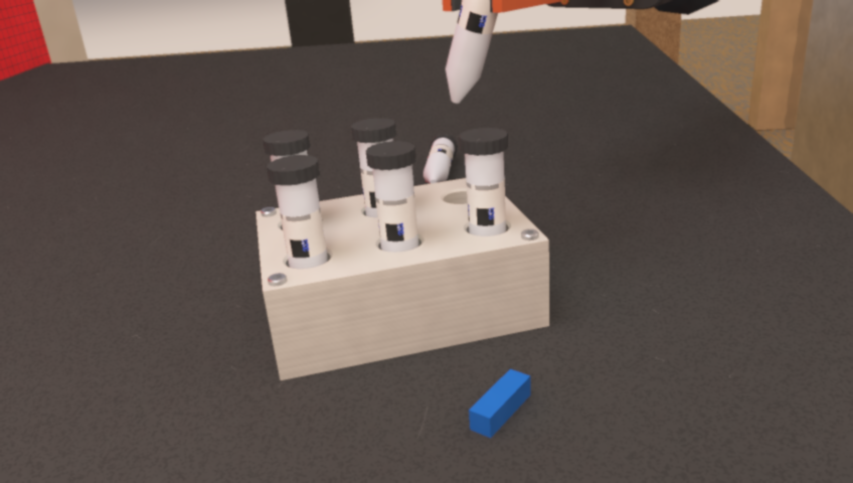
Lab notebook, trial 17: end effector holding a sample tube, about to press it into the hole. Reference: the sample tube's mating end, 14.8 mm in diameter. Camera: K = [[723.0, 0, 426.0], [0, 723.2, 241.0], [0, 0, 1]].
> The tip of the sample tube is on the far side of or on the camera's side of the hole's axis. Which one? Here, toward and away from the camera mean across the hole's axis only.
Far side

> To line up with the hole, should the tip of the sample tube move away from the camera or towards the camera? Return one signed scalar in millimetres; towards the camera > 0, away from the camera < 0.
+4

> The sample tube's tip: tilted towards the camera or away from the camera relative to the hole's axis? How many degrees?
13.1° away

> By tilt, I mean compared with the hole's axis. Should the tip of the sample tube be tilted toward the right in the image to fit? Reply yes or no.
yes
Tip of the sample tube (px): (455, 101)
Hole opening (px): (461, 196)
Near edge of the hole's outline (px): (462, 203)
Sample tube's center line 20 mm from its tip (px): (466, 57)
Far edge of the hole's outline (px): (461, 189)
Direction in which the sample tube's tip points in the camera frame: [-0.21, 0.77, 0.60]
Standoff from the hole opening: 42 mm
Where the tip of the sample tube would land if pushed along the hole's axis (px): (461, 193)
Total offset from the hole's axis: 4 mm
